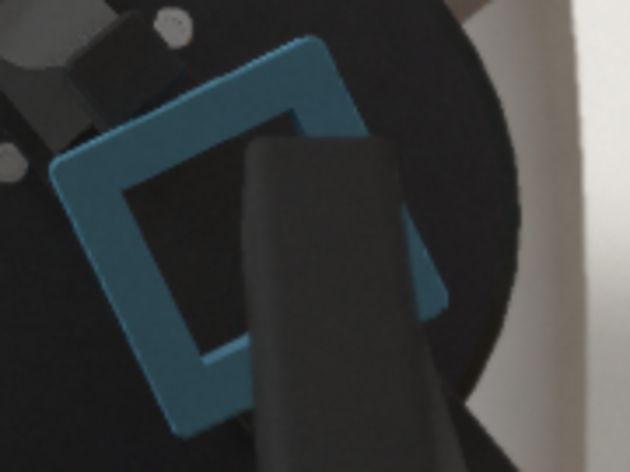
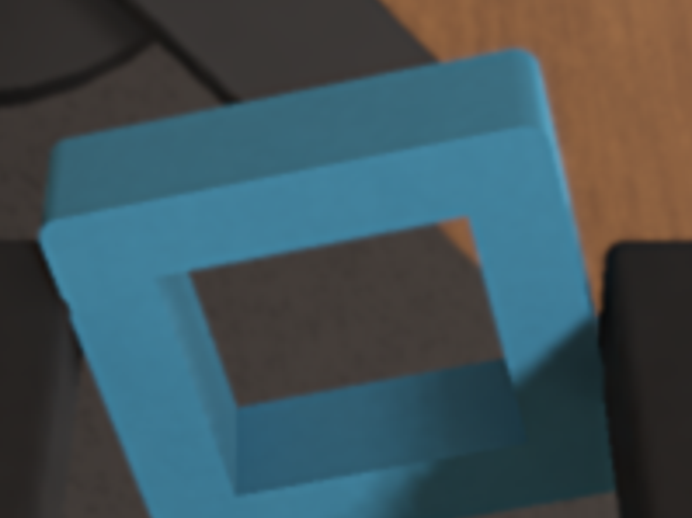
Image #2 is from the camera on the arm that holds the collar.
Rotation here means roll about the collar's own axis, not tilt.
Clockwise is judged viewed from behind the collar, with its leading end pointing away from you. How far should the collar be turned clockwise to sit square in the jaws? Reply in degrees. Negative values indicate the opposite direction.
13
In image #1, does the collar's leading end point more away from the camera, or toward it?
toward
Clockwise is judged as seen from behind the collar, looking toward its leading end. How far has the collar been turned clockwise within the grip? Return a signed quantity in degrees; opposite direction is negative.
-13
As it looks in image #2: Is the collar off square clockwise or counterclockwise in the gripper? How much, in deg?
counterclockwise, 13°
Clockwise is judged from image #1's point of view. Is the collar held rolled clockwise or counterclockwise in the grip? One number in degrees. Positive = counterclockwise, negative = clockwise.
-13
